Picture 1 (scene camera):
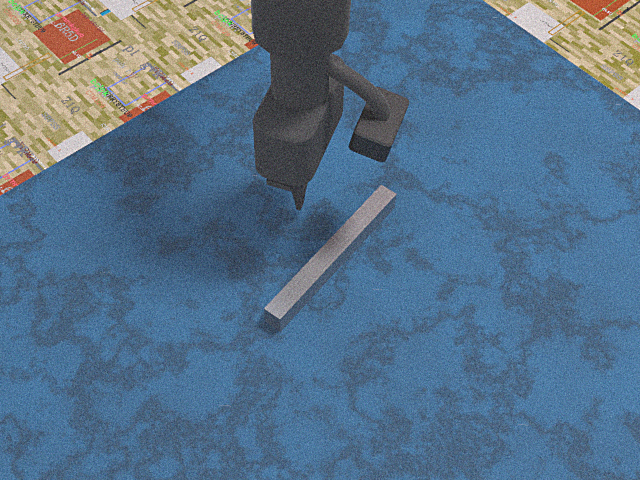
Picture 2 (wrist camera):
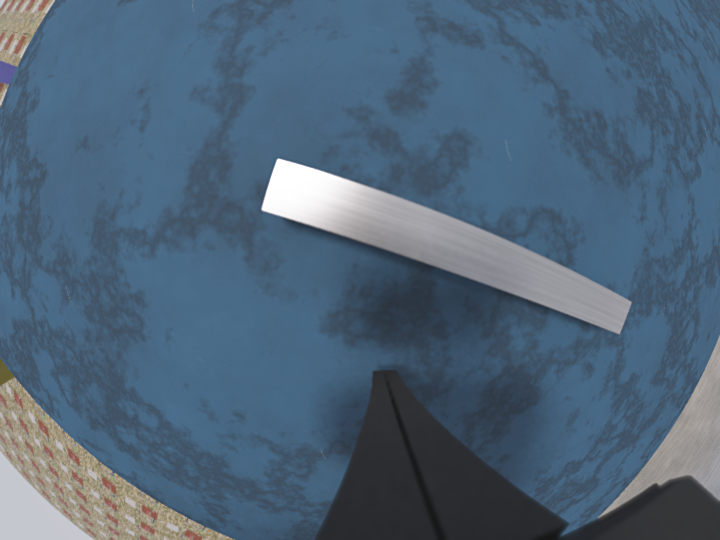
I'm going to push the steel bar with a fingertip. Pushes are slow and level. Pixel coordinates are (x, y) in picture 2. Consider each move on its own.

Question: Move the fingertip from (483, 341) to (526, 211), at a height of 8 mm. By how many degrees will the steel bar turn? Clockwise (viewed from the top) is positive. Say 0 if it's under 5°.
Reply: -25

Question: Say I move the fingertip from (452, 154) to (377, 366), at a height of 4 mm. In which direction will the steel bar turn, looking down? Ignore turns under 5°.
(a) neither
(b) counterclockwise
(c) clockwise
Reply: b

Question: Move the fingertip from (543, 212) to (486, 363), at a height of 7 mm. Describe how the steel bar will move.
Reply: It slides, and turns clockwise by about 35° (seen from above).
